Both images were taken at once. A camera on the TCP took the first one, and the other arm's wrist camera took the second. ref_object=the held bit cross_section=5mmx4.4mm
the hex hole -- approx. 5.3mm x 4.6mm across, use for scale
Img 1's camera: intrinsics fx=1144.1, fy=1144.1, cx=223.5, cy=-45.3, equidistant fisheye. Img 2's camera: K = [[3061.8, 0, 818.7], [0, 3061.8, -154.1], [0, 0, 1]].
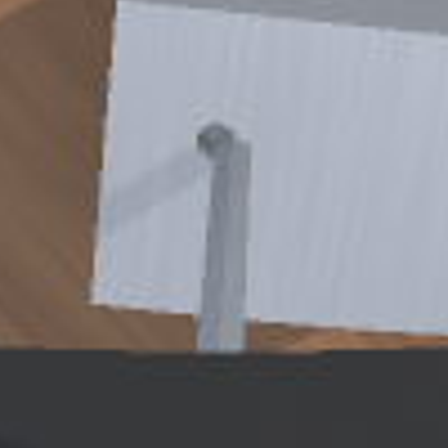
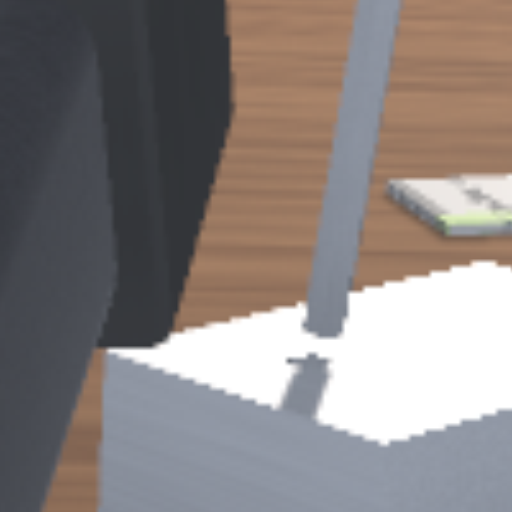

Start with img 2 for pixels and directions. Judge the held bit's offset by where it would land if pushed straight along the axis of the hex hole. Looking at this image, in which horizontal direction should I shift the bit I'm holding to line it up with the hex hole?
To the left.
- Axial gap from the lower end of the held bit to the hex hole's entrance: 3 mm
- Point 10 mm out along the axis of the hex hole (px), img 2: [312, 270]
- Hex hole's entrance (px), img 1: [216, 141]
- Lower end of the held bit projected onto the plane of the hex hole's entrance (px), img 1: [232, 142]
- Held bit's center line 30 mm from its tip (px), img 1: [222, 316]
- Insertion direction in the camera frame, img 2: [-0.07, 0.99, 0.11]
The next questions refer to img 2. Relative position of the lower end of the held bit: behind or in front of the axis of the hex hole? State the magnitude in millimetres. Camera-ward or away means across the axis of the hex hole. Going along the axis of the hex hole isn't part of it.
Behind, 1 mm
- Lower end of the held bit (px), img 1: [232, 152]
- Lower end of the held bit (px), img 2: [323, 331]
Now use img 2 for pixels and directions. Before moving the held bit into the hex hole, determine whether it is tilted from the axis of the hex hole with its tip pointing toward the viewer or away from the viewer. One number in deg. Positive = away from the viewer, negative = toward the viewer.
8
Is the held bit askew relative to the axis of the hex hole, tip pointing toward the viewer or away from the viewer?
Away
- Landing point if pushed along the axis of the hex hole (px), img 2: [321, 357]
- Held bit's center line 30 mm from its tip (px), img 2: [367, 72]
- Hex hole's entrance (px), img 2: [308, 360]
